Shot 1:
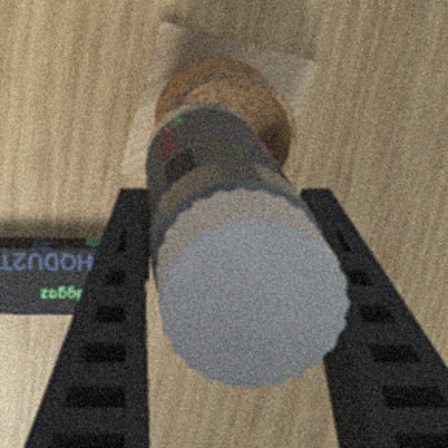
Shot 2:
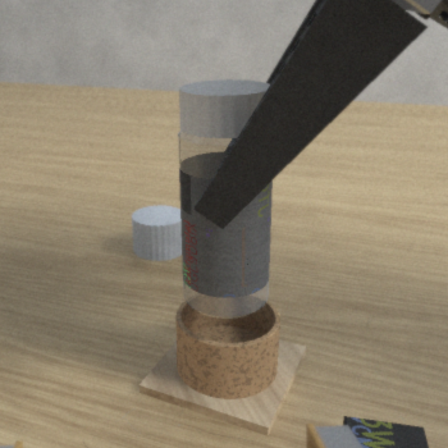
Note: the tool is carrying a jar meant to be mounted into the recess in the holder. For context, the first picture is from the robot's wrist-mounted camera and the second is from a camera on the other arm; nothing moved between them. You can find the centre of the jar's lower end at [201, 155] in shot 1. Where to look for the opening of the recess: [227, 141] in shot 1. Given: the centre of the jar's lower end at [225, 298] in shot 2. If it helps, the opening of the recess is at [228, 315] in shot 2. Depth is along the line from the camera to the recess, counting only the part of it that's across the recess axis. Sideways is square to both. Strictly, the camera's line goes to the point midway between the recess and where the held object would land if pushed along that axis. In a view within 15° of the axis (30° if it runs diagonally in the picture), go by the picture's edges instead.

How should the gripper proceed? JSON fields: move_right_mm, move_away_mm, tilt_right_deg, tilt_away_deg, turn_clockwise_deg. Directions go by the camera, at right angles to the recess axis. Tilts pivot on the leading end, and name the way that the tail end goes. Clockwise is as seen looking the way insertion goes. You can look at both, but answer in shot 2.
{"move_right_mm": 1.0, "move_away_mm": 8.5, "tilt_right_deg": 1, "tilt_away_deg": 0, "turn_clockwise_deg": 0}
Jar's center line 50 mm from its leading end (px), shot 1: [230, 239]
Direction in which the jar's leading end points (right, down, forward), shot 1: [0.01, -0.23, 0.97]
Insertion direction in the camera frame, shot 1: [0.00, -0.25, 0.97]
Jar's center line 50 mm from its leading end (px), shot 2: [225, 161]
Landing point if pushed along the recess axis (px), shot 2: [225, 327]
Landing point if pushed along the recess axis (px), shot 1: [196, 141]
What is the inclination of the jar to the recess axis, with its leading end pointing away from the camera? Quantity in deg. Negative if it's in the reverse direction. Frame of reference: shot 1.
1
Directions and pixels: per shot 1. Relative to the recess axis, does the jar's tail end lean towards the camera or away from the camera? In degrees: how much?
Towards, 1°
